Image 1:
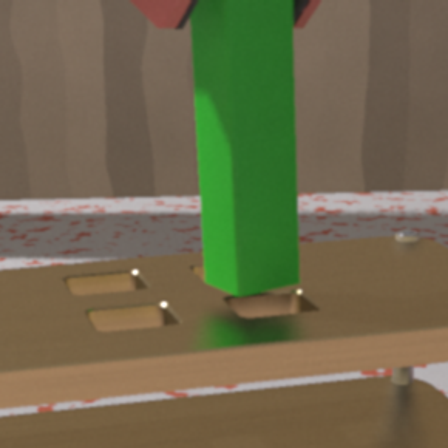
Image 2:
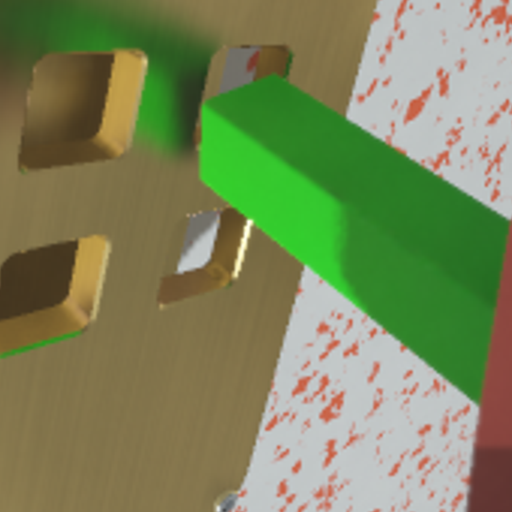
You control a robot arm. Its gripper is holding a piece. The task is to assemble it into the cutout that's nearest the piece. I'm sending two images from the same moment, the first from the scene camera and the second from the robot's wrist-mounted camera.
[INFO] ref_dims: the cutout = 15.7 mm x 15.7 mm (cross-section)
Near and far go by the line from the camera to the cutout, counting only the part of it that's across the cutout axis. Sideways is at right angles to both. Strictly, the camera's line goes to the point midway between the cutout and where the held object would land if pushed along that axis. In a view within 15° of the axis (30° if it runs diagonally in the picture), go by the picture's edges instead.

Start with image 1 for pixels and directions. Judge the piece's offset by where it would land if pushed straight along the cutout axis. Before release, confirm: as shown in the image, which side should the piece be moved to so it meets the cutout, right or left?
Right

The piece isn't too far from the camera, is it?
Yes, it is.

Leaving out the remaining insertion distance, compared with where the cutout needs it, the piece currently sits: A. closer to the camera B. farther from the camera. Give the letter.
B

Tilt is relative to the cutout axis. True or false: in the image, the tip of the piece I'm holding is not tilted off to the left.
True

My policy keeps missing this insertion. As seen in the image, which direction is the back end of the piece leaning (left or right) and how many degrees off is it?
Left, 2 degrees

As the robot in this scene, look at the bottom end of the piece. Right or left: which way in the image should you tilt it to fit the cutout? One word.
left
